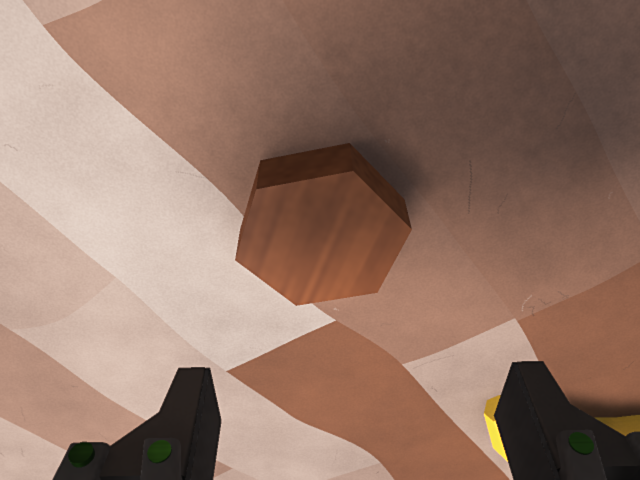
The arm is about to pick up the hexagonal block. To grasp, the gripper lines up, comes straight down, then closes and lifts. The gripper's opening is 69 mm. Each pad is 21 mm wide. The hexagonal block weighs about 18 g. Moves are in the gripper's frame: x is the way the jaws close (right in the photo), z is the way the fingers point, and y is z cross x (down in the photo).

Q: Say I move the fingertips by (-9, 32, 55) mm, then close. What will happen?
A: The fingers miss it, and close on air.

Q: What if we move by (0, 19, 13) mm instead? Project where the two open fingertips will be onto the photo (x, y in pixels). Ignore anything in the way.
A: (231, 395) and (475, 391)

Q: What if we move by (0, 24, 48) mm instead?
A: (244, 316) and (446, 313)

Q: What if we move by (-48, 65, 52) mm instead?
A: (133, 382) and (308, 379)

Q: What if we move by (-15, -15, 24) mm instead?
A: (164, 281) and (430, 276)

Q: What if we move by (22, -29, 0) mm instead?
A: (305, 310) and (636, 304)
